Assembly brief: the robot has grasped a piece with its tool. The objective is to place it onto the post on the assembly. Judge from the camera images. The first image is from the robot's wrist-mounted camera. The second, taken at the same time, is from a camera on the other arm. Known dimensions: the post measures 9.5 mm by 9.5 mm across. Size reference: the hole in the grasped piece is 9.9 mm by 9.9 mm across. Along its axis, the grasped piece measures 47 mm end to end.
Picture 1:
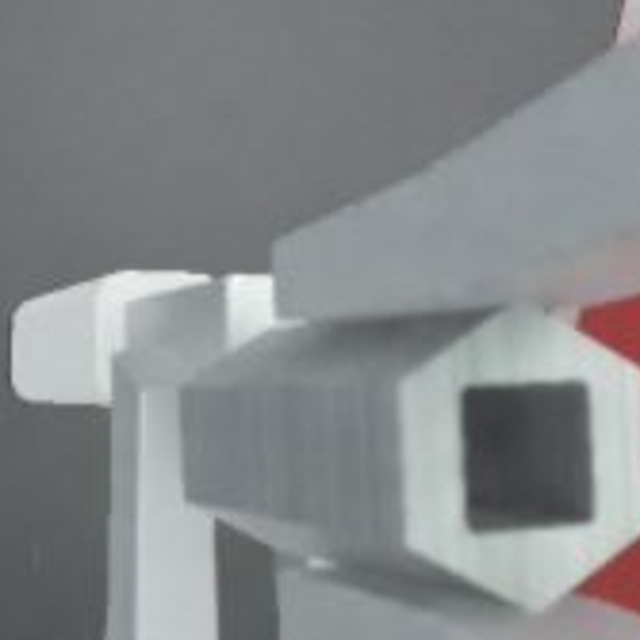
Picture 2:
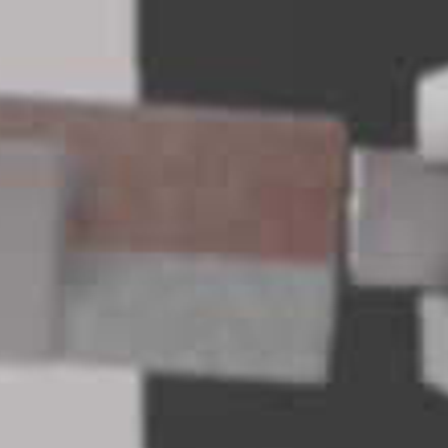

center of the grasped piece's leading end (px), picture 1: (272, 438)
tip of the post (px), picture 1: (274, 325)

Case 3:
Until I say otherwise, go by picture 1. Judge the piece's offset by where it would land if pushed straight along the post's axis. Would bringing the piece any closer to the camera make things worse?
Yes

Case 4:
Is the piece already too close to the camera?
Yes
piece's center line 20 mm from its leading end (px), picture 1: (359, 444)
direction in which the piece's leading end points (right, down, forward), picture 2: [1.00, 0.07, 0.00]

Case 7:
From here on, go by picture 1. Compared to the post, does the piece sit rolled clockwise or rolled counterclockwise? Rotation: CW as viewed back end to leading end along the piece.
counterclockwise

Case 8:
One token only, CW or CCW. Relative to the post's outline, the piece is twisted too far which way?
CCW
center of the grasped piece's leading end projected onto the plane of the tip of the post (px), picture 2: (356, 246)
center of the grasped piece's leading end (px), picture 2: (336, 246)
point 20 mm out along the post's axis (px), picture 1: (351, 316)
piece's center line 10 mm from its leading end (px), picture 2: (201, 236)

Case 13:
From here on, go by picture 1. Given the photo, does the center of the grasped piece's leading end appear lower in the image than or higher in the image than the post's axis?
lower
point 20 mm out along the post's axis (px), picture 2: (104, 206)
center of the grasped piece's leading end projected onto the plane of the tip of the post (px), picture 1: (268, 438)
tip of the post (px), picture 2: (353, 214)

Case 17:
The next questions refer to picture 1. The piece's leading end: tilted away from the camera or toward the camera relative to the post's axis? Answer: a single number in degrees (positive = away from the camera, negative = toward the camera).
-2

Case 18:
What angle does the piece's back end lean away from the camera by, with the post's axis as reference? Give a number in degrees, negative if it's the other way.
2
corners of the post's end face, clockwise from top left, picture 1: (228, 274), (322, 278), (321, 376), (226, 374)
